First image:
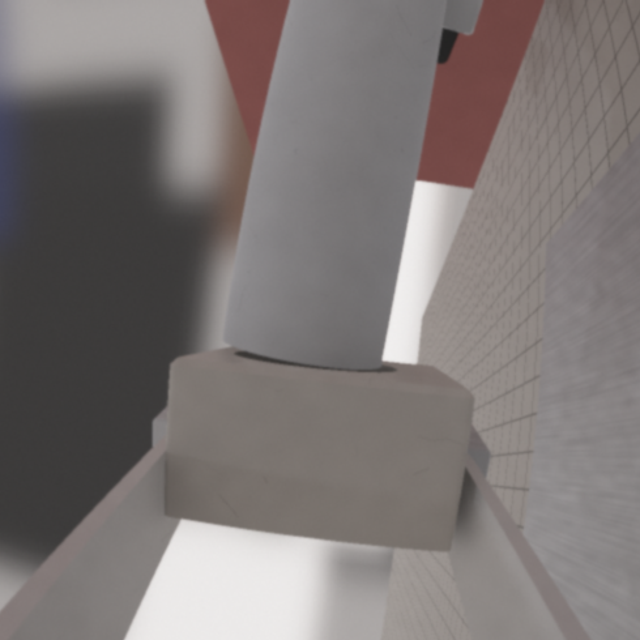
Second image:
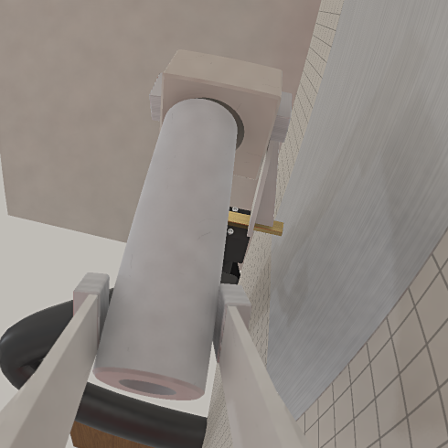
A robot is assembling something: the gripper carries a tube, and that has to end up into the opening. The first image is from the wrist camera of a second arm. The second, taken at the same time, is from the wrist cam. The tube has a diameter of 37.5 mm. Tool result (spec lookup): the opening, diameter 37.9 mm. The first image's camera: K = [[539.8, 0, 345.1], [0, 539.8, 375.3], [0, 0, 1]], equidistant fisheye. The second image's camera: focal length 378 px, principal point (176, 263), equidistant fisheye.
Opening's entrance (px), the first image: (315, 360)
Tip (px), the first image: (302, 350)
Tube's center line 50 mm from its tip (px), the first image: (340, 140)
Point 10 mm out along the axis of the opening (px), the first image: (320, 317)
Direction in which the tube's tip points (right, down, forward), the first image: [-0.18, 0.97, 0.17]
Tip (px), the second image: (200, 128)
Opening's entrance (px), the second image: (207, 129)
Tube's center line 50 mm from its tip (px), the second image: (184, 203)
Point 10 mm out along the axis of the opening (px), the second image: (203, 140)
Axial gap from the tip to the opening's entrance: 1.9 mm
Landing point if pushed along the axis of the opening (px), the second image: (200, 126)
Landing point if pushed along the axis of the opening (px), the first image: (301, 358)
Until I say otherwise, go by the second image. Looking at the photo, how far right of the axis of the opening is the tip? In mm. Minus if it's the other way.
-3.6
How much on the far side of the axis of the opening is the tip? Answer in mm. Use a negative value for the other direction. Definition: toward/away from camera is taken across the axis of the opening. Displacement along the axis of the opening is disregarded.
-0.3
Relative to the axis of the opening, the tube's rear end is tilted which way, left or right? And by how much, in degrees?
Right, 5°
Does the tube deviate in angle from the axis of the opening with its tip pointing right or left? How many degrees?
Left, 5°
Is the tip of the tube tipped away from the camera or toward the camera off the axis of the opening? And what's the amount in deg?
Toward, 3°
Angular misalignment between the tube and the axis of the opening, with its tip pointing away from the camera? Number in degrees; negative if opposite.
-3
